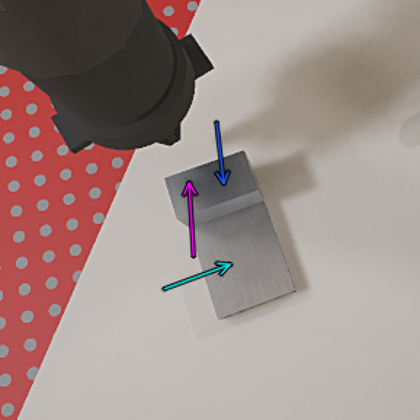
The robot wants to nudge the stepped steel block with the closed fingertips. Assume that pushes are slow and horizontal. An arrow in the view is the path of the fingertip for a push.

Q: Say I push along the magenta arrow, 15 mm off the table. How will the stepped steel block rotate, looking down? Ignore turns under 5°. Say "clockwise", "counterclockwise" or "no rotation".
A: clockwise
